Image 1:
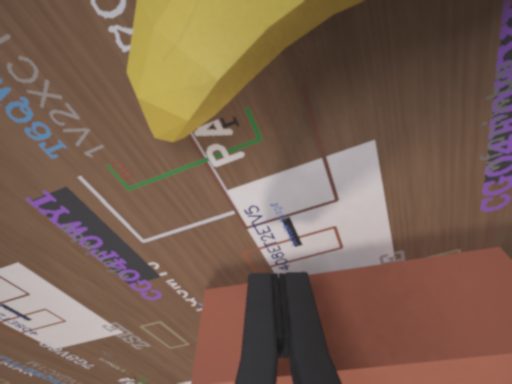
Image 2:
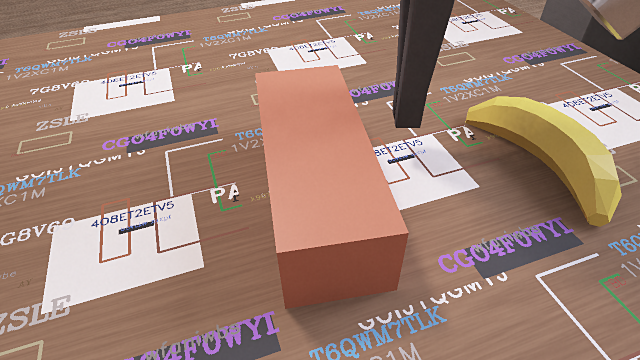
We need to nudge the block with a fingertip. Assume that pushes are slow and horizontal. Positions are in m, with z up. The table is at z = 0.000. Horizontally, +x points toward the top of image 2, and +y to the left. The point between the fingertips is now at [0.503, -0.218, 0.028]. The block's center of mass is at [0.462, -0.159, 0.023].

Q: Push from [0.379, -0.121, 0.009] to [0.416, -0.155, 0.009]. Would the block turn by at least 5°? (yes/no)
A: yes
